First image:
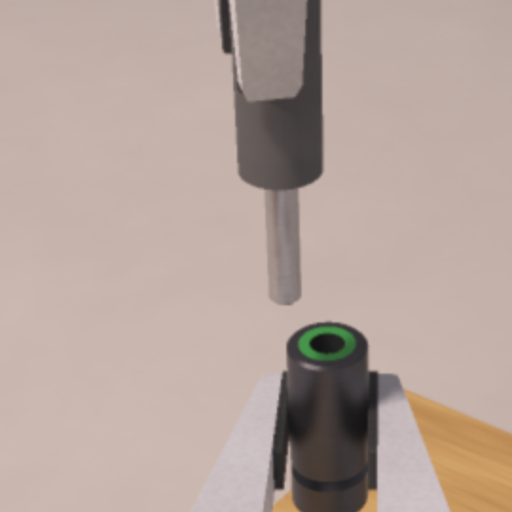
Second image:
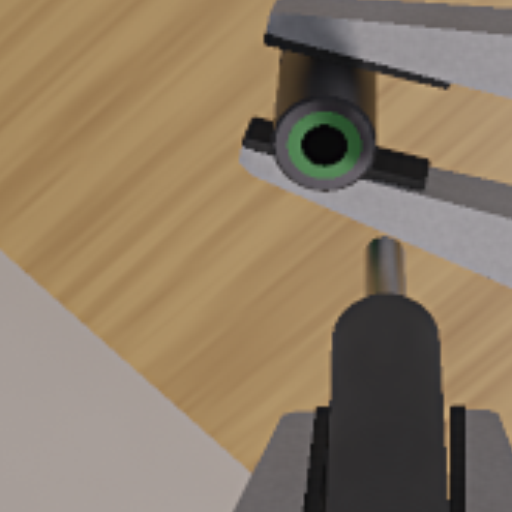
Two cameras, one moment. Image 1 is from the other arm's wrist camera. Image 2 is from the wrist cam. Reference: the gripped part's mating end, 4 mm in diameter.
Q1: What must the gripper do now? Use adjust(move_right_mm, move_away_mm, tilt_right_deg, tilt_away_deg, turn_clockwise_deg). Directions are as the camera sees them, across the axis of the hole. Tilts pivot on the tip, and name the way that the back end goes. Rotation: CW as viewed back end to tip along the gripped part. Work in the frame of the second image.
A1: adjust(-6.2, -6.0, 0, 0, 0)
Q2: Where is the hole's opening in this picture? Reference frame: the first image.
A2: (327, 343)
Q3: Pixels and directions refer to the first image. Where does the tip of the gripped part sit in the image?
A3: (285, 299)
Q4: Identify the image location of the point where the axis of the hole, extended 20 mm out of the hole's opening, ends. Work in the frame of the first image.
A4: (324, 211)
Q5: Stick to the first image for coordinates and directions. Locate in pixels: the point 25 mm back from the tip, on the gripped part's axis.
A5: (278, 114)
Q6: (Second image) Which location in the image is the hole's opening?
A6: (324, 145)
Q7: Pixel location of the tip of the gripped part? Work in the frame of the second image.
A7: (384, 251)
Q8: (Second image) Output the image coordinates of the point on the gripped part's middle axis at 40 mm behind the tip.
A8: (387, 471)
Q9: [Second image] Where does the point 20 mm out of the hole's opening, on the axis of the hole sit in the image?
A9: (319, 233)
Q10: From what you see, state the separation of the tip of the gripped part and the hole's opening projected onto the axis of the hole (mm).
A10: 12 mm
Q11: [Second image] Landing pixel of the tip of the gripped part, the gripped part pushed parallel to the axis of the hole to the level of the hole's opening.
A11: (384, 199)
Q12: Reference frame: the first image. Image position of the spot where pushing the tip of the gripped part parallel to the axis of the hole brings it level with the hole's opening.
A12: (288, 377)
